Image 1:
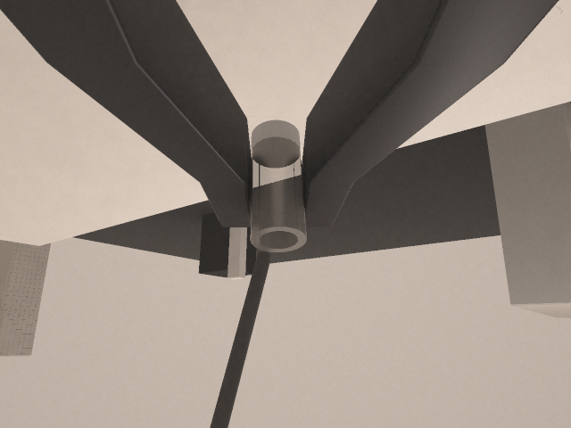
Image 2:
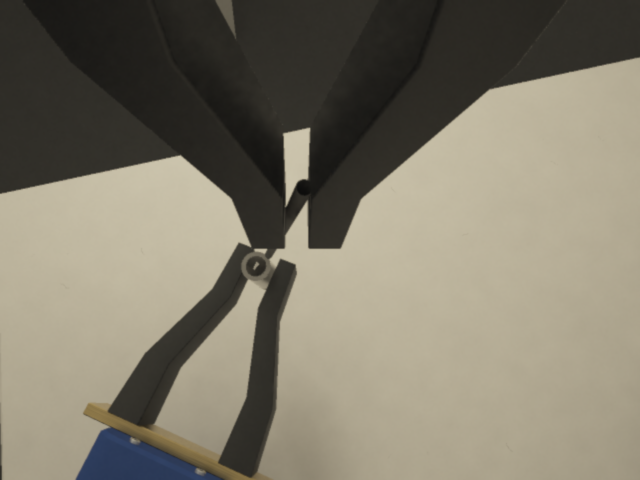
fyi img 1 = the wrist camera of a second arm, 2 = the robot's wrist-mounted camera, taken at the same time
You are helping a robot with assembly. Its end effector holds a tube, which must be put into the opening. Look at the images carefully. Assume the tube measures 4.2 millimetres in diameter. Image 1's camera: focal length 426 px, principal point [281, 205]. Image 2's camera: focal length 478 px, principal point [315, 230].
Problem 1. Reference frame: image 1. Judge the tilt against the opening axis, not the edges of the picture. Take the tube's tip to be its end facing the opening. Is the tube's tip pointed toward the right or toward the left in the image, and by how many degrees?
Toward the right, 14°

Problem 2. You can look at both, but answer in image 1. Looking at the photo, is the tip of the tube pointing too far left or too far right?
It's pointing too far right.

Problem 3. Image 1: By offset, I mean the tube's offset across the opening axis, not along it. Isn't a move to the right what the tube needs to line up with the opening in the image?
Yes

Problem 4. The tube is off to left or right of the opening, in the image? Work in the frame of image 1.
Left

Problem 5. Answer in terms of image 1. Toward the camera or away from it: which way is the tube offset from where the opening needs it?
Away

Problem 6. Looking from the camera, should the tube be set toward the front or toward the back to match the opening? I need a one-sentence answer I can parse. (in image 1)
It should be set toward the front.
